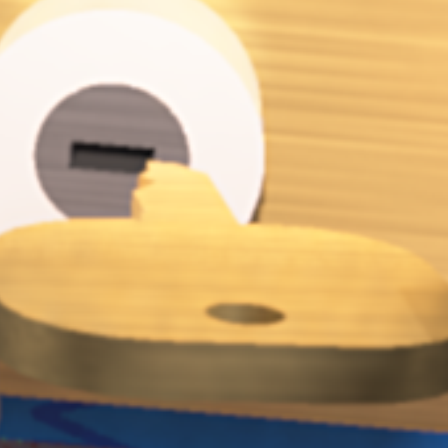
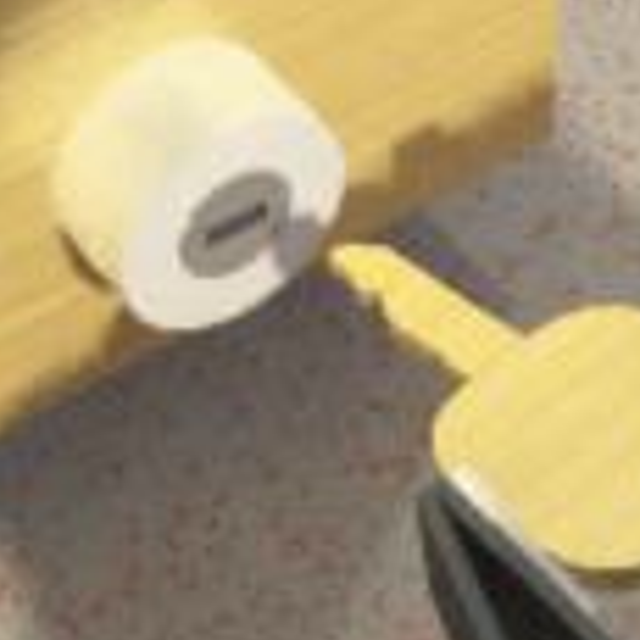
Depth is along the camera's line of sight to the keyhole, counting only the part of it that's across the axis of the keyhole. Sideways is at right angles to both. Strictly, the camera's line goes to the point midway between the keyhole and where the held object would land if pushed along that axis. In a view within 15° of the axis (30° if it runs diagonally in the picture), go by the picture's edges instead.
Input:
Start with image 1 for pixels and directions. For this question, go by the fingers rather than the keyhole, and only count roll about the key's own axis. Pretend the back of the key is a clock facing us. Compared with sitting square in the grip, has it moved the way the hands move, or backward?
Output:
It has moved the way the hands move, 4°.
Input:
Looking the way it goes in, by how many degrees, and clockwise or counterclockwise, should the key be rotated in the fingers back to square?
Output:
It should be rotated 4° counterclockwise back to square.
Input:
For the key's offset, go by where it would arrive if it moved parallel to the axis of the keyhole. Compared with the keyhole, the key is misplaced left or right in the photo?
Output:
Right
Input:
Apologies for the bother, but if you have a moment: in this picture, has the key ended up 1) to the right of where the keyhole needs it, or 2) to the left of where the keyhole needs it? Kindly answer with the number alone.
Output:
1
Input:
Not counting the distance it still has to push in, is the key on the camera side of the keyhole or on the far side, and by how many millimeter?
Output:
On the camera side, 2.7 mm.
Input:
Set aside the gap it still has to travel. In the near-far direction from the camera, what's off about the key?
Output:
It's too near the camera.
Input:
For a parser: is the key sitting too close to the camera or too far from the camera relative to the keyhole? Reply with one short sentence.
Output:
It is too close to the camera.
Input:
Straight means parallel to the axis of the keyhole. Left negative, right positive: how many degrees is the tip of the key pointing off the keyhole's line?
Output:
-7°
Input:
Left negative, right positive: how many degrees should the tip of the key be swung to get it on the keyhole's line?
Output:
7°
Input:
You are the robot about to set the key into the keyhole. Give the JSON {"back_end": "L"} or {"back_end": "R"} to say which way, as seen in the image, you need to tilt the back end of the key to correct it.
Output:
{"back_end": "L"}
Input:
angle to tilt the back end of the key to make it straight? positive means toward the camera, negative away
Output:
-8°
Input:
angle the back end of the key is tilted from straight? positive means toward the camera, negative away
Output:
+8°
